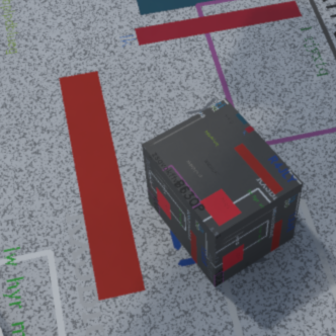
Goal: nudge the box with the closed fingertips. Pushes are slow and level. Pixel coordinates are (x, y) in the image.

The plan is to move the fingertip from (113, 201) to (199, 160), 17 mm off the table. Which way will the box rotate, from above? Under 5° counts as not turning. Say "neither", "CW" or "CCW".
CW
